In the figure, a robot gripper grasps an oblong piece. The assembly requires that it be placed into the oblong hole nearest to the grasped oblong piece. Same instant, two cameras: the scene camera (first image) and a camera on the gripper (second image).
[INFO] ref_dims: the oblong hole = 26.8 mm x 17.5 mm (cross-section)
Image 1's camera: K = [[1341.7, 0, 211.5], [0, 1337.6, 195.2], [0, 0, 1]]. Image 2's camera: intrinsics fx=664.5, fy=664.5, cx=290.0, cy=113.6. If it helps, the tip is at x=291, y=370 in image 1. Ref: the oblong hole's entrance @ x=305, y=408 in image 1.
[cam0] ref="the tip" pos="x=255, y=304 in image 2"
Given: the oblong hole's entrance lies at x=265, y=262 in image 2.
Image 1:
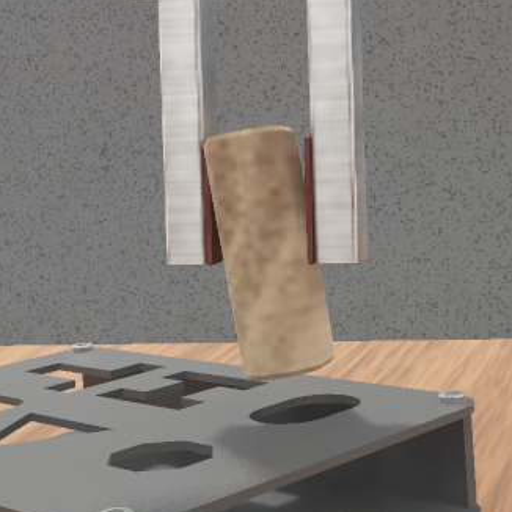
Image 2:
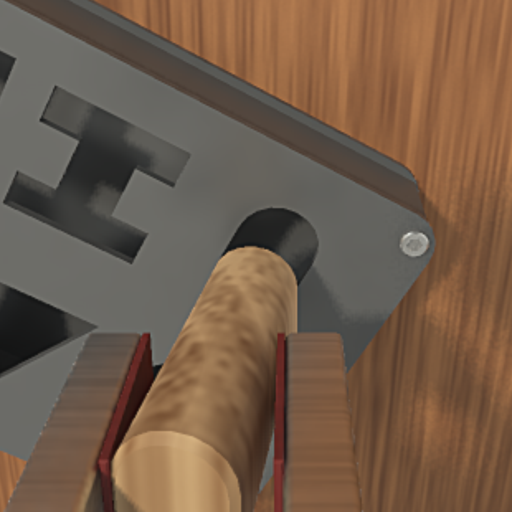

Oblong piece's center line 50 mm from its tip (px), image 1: x=249, y=136
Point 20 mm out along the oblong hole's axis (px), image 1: x=298, y=315
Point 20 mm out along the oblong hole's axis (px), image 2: x=258, y=323
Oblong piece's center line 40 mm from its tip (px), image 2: x=197, y=459
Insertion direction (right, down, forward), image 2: [0.03, -0.35, 0.94]
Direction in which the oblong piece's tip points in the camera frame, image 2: [0.15, -0.27, 0.95]
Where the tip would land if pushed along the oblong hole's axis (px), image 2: x=259, y=277
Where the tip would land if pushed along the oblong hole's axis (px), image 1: x=294, y=413
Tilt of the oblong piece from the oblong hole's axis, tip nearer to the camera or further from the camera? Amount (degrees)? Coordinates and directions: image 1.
Nearer, 6°
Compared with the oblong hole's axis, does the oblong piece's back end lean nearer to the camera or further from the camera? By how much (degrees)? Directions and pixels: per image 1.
Further, 6°
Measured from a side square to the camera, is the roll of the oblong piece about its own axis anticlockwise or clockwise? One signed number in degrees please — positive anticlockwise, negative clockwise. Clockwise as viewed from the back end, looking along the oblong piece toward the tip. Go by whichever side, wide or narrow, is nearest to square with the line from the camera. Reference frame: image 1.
-16
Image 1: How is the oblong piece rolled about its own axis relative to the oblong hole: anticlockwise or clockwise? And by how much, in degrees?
Anticlockwise, 29°
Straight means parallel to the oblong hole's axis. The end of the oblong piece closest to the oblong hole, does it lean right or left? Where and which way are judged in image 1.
It leans right.
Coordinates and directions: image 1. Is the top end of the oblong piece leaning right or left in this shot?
Left.
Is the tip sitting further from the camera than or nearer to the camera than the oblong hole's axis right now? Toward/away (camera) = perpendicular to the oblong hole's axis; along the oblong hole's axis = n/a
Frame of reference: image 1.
Nearer
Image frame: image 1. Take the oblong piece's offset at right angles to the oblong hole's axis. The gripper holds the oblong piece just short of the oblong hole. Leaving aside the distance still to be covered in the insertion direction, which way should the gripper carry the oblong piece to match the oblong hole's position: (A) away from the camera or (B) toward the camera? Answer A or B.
A
